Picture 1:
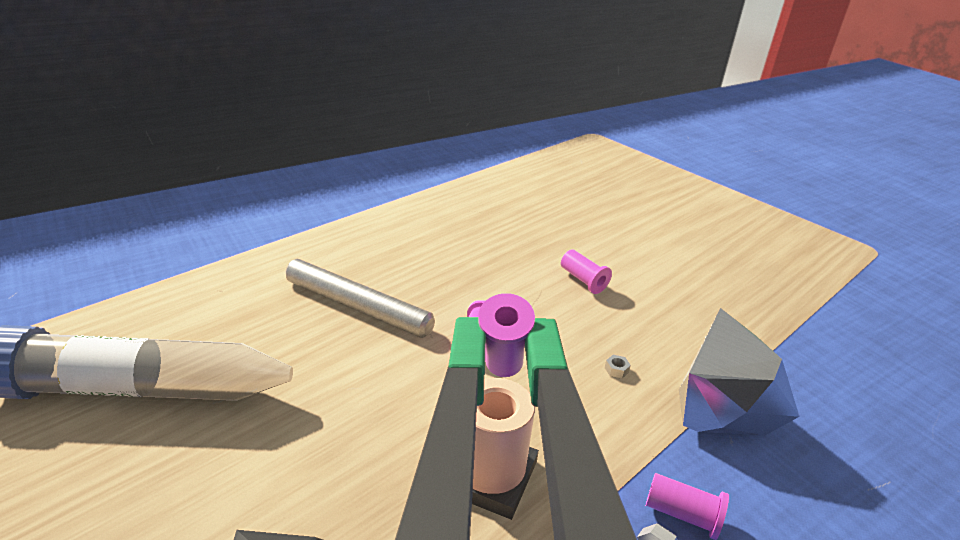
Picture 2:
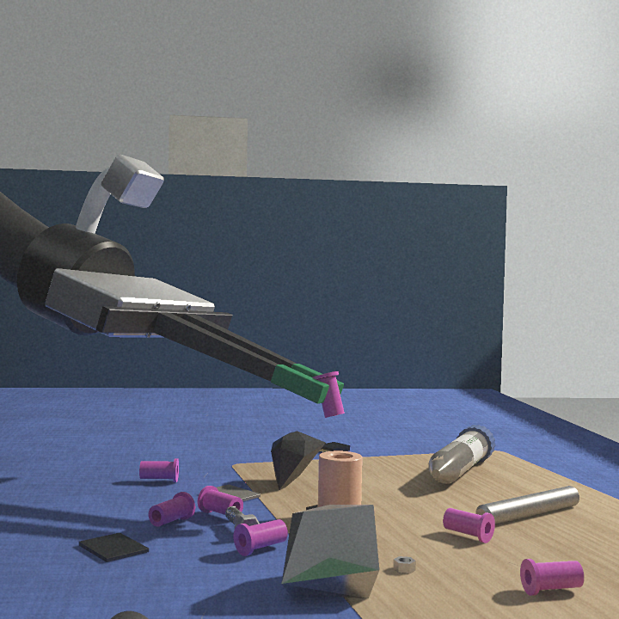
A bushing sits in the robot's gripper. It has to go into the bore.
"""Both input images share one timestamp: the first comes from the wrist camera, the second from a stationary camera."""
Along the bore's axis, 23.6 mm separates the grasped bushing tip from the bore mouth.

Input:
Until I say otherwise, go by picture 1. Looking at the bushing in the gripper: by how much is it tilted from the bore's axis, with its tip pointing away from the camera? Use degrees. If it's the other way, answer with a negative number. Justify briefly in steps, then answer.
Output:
If it were straight, the bushing would be seen about 48° from end-on
It's seen about 30° from end-on
Its back end leans 48 - 30 = 18° toward the camera, so its tip points away from the camera
Answer: 18

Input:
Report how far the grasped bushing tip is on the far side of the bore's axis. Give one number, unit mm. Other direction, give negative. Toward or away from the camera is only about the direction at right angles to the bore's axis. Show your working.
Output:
Picture 1: tip at (504, 360), bore at (497, 403)
Picture 2: tip at (334, 415), bore at (340, 455)
Let g be the gap along the axis, d the offset away from picture 1's camera, and s the offset to the right in picture 1
s ≈ 0.6 mm
In picture 1 it looks 13.4 mm out along the axis: 0.7 g + 0.71 d = 13.4
In picture 2 it looks 23.3 mm out along the axis: 0.97 g - 0.11 d - 0.19 s = 23.3
Solving: g = 23.6 mm, d = -4.4 mm
Answer: -4.4

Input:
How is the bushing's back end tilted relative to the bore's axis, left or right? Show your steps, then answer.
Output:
Tip at (504, 360)
20 mm back along its center line: (506, 325)
If it were straight, that would be at (510, 310)
The difference has a component of 2.3 px left
At about 3.39 px/mm, that's 2.3 / 3.39 = 0.7 mm
Its back end leans asin(0.7 / 20) = 2° that way, so its tip points right
Answer: left
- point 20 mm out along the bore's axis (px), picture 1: (502, 359)
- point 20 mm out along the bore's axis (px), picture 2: (341, 422)
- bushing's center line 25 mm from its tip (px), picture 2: (324, 374)
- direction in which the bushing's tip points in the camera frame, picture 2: [0.23, 0.96, -0.15]
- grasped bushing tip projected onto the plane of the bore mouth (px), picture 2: (333, 454)
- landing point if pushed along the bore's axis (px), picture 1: (498, 412)

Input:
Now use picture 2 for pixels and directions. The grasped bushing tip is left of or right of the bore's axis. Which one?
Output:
left

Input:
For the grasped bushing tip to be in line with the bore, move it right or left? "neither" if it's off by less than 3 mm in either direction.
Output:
right

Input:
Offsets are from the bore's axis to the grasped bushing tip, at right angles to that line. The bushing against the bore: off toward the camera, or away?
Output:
away
